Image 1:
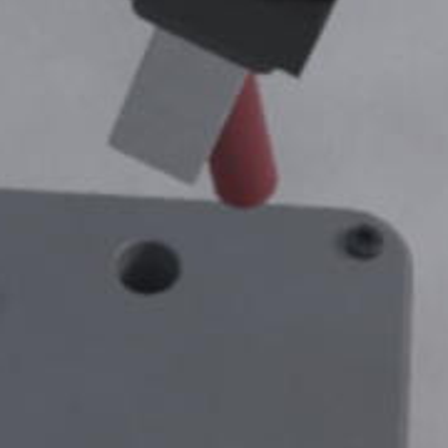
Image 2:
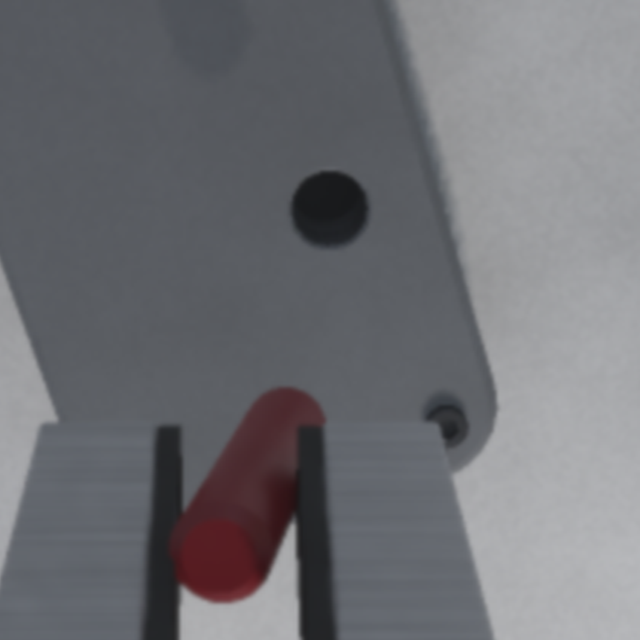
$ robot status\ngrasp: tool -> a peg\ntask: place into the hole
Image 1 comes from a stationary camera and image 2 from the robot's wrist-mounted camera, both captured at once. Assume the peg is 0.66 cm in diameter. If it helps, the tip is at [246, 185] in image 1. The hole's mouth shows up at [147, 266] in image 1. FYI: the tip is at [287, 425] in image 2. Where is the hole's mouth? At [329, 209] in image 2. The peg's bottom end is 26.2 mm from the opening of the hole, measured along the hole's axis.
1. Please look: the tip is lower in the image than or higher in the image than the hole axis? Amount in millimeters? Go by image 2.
Lower, 12 mm
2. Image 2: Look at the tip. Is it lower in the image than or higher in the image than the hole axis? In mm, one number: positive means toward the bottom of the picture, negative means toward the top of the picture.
12
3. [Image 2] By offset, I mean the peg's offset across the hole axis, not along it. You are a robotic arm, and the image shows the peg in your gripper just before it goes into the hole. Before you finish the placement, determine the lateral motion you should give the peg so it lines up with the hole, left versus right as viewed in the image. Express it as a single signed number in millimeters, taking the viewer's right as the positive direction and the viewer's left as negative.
+4 mm
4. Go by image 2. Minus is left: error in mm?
-4 mm
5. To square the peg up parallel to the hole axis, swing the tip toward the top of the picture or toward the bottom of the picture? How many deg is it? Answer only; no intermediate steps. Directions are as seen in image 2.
Up, 7°
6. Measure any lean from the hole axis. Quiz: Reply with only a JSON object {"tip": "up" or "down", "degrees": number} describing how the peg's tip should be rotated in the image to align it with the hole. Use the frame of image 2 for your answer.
{"tip": "up", "degrees": 7}
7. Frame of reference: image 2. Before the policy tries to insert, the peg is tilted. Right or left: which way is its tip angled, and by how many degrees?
Right, 7 degrees
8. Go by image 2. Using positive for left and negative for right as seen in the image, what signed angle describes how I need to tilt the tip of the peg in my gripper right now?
7°
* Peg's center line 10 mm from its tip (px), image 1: [234, 131]
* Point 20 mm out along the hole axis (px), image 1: [148, 154]
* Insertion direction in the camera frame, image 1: [-0.05, 0.53, 0.85]
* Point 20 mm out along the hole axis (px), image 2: [339, 260]
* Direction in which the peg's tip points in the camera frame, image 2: [0.12, -0.23, 0.97]
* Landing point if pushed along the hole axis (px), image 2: [280, 338]
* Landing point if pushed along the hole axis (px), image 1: [239, 332]
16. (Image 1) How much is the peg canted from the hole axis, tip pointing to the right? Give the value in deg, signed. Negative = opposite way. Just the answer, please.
9
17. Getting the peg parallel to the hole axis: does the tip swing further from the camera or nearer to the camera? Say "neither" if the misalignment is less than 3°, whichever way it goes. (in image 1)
Nearer
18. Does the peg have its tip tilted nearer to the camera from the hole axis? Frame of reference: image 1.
No
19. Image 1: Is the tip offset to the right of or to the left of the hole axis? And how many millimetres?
Right, 10 mm
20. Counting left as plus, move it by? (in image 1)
10 mm
